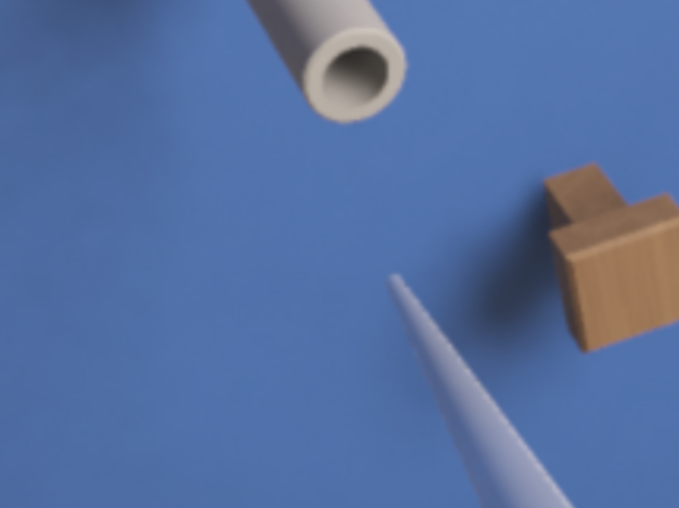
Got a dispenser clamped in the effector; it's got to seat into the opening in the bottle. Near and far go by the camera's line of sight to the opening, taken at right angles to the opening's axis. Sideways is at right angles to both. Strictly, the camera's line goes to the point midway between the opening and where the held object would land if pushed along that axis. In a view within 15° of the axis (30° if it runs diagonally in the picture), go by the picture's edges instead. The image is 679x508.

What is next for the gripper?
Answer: Tilt the dispenser's tail end 9° farther from the camera, pivoting on its tip. Shift the dispenser 8.1 mm right and 5.6 mm farther from the camera. Then push it straight in.
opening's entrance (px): [355, 77]
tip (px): [392, 281]
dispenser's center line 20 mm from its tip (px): [457, 393]
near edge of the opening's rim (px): [340, 52]
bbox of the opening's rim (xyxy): [321, 46, 389, 108]
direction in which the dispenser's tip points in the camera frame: [-0.26, -0.47, 0.84]
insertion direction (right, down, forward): [-0.32, -0.58, 0.75]
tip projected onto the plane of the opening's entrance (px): [276, 81]
